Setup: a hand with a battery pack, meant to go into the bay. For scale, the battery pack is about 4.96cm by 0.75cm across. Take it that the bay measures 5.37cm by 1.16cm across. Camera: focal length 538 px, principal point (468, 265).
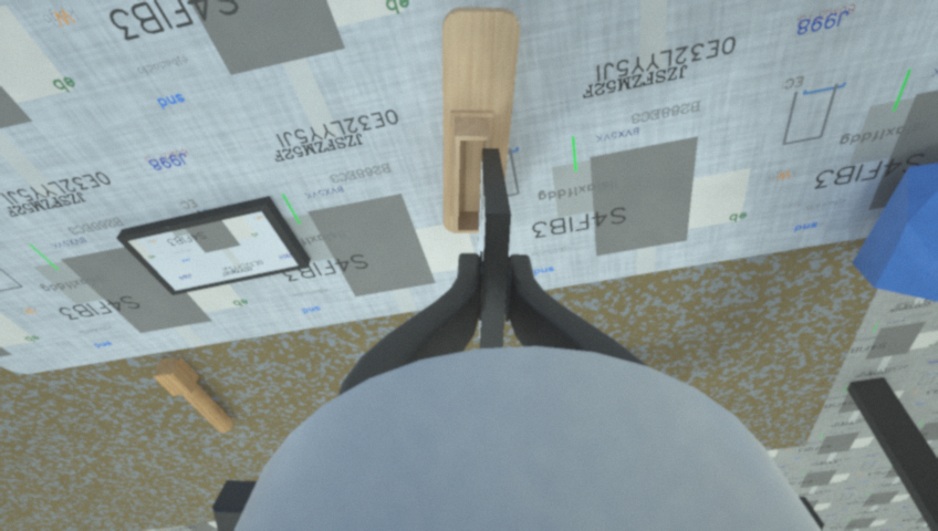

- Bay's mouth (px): (470, 188)
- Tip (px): (488, 201)
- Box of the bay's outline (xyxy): [457, 140, 486, 230]
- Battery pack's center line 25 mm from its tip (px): (489, 219)
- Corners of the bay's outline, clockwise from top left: (460, 140), (486, 140), (480, 230), (457, 230)
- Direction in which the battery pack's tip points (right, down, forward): [0.01, -0.41, 0.91]
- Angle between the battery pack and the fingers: 0°
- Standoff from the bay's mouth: 11 mm
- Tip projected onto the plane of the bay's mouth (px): (486, 186)
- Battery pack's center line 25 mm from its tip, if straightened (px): (491, 238)
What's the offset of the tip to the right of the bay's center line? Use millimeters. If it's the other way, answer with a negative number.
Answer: 8
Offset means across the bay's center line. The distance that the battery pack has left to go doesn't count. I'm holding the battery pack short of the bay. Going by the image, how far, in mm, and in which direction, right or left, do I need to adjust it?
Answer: 8 mm, left
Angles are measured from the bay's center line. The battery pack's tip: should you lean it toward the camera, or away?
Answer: toward
